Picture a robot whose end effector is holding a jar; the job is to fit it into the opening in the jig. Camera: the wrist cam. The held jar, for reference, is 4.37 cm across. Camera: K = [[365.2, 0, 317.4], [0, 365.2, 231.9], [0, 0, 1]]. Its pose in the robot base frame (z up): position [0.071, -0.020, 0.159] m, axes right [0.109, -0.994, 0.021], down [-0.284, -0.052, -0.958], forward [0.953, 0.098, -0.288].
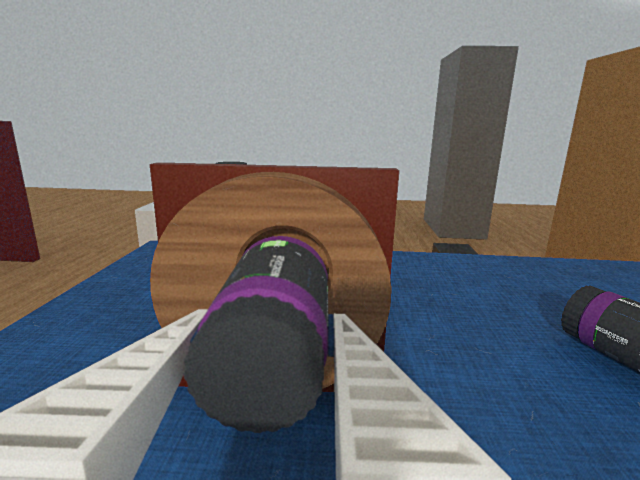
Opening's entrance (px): (284, 272)
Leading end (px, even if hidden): (282, 278)
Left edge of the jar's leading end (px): (242, 266)
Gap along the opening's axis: 6.4 mm
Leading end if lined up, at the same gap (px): (282, 277)

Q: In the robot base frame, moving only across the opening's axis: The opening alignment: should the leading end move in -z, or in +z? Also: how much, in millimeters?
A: 0.2 mm +z

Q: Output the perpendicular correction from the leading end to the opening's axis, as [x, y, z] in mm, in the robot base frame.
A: [0.0, -0.1, 0.2]

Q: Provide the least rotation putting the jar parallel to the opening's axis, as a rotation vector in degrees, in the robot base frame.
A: [0, 0, 0]

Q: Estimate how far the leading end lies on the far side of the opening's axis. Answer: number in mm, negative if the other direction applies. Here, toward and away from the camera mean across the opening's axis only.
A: 0.3

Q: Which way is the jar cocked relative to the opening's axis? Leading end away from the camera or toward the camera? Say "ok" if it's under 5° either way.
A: ok

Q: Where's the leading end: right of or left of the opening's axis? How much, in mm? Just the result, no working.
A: 0.0 mm
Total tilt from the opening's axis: 0.1°
